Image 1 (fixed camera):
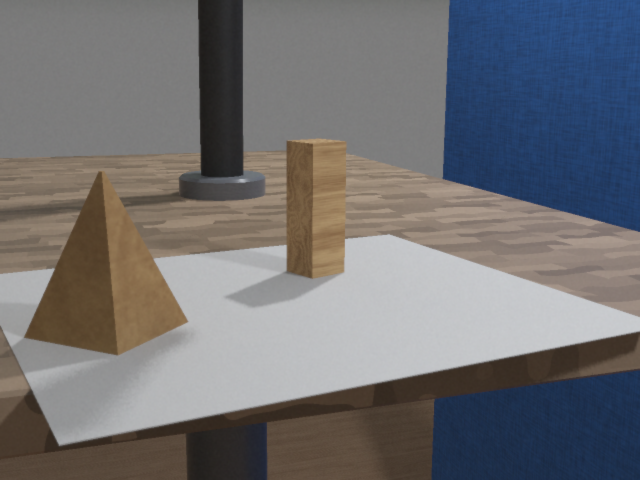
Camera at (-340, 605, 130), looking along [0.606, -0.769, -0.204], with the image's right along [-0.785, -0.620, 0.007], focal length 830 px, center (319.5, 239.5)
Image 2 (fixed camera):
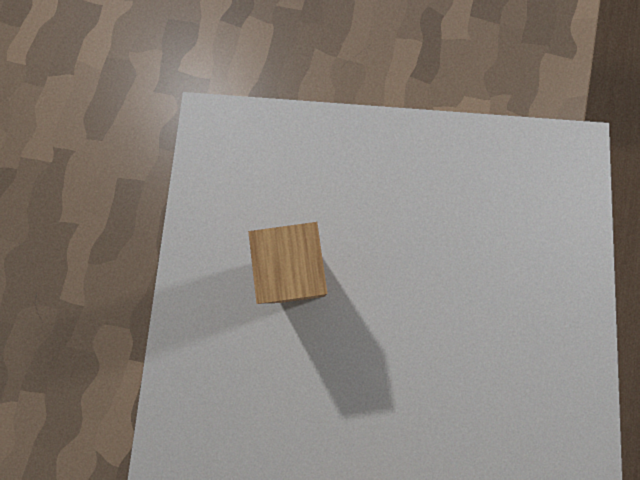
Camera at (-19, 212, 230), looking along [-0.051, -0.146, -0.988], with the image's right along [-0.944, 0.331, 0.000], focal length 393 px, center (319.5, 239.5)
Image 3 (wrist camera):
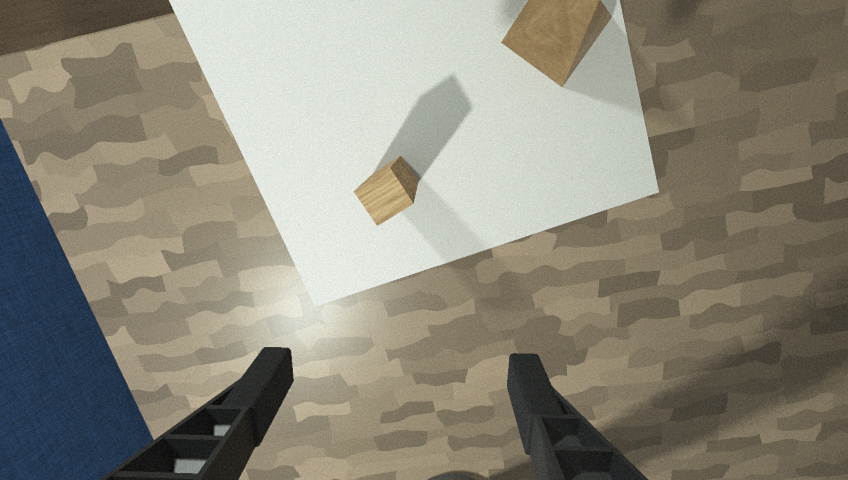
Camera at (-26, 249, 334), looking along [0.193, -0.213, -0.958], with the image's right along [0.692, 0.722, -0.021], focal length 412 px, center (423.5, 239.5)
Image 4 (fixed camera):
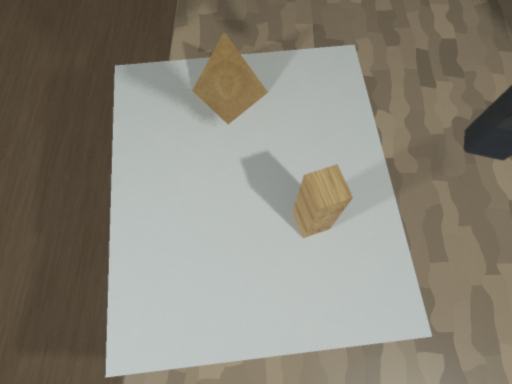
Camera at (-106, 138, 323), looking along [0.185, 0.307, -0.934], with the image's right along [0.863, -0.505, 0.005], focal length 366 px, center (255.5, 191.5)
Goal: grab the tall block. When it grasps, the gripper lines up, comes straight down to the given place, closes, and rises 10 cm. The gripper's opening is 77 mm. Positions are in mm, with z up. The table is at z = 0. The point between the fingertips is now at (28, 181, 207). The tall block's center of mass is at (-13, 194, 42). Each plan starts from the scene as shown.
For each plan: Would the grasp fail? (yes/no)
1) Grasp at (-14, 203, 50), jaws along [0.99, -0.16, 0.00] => no
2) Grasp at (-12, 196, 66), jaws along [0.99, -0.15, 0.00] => no
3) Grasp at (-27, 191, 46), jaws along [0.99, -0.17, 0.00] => no
